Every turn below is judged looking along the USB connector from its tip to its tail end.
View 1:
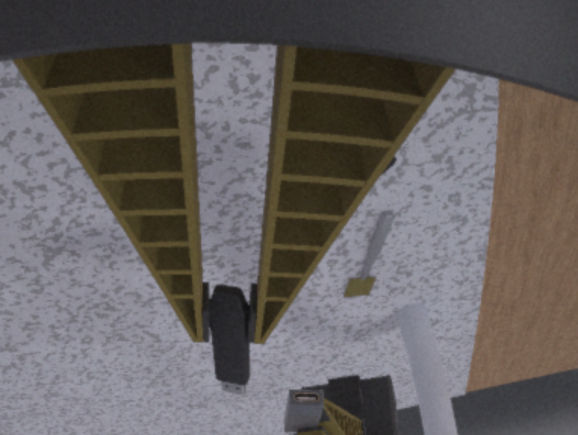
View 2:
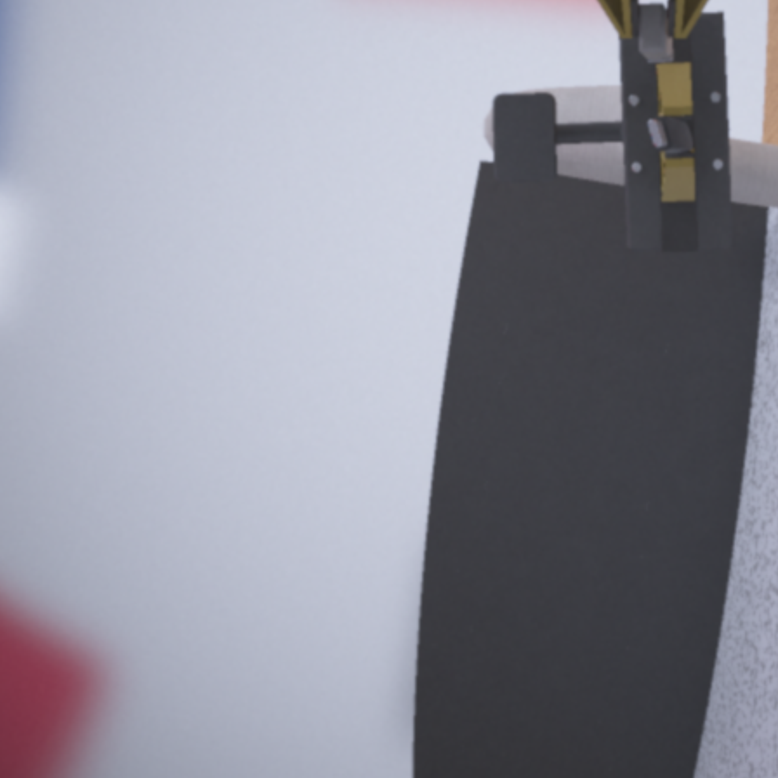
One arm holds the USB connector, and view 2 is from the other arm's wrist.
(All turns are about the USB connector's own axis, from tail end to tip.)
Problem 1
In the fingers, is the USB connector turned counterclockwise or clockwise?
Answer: counterclockwise

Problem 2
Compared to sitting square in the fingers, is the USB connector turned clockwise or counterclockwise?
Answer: counterclockwise
